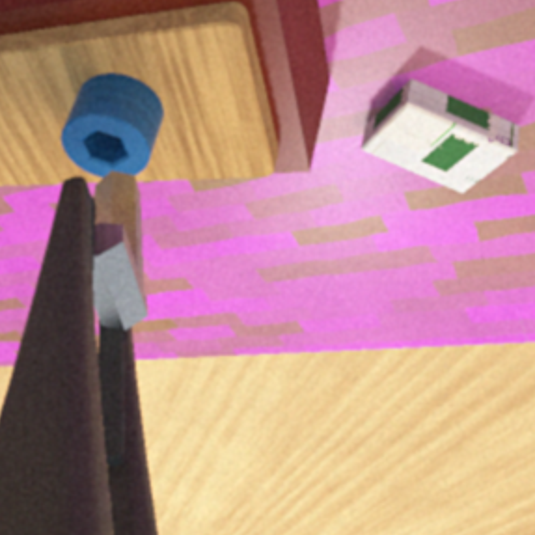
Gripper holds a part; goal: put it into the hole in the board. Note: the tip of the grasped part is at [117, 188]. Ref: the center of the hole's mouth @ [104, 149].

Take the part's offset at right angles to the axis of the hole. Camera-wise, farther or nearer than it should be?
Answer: Nearer

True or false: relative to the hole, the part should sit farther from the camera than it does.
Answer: True

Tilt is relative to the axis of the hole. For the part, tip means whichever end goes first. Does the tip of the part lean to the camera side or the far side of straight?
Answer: It leans to the far side, by 22°.

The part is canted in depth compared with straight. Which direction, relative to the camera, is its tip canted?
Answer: Away from the camera

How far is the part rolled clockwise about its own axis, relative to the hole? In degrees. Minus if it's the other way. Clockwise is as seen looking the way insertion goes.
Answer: 1

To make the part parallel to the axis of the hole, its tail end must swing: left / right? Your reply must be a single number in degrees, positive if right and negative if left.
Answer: -10

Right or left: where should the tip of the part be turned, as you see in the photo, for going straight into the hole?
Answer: right

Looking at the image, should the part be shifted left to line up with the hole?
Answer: Yes

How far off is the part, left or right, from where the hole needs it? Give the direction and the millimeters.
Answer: 5 mm right
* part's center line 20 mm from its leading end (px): [117, 246]
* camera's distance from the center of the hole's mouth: 18.0 cm
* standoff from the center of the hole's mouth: 13 mm
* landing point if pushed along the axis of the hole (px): [134, 142]
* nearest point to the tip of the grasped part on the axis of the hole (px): [87, 193]
